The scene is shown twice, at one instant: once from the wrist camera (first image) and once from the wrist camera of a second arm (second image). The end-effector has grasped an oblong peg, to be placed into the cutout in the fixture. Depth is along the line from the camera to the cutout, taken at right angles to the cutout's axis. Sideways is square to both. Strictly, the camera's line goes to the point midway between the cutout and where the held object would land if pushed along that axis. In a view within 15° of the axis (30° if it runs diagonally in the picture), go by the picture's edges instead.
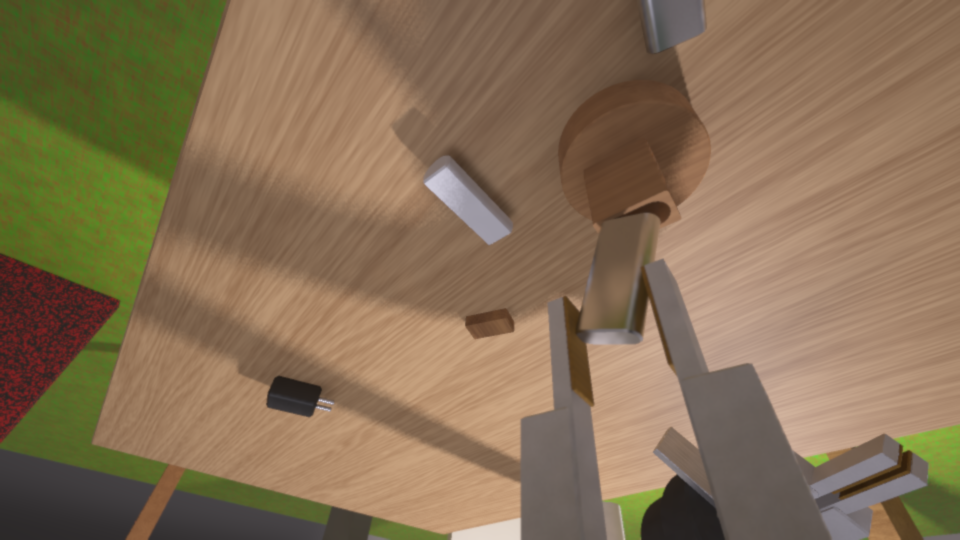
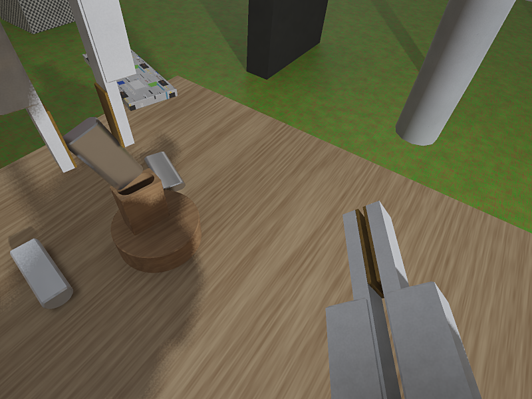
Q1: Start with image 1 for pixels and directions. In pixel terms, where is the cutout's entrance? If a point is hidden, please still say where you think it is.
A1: (636, 221)
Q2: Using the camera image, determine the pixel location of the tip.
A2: (629, 223)
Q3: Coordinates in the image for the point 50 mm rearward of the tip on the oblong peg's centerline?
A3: (607, 335)
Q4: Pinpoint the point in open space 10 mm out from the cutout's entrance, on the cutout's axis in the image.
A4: (641, 238)
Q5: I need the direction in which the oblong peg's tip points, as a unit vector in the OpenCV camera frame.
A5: [0.33, -0.80, 0.50]
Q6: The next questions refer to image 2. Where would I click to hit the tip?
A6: (129, 177)
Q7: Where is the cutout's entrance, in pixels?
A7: (135, 183)
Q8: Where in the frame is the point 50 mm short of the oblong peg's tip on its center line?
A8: (80, 131)
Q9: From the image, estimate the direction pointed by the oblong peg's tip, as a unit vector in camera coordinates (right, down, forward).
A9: [0.17, 0.46, 0.87]
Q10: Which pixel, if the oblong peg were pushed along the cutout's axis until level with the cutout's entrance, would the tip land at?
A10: (130, 181)
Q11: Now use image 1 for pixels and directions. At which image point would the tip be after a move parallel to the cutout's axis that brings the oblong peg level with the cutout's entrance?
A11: (627, 217)
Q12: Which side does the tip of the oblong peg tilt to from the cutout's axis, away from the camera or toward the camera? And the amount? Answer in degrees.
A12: Toward, 4 degrees
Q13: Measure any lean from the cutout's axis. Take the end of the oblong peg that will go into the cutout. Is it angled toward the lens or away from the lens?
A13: Toward the lens
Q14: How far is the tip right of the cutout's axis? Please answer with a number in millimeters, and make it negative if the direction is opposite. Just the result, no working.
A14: -2.7
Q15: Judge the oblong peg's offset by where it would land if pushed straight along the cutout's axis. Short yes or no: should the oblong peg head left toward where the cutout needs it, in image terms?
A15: No
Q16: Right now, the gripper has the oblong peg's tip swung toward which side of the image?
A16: Right
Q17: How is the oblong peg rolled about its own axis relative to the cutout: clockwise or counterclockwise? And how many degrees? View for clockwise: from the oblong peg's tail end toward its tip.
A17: 0 degrees
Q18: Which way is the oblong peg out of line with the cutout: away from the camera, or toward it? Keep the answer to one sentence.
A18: It is out of line toward the camera.
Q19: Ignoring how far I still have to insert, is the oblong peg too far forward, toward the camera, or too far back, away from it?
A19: It's too far forward.
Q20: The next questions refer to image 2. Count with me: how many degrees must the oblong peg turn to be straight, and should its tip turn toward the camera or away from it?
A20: 6 degrees, toward the camera.
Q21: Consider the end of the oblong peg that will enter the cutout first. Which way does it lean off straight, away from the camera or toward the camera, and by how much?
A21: Away from the camera, 6°
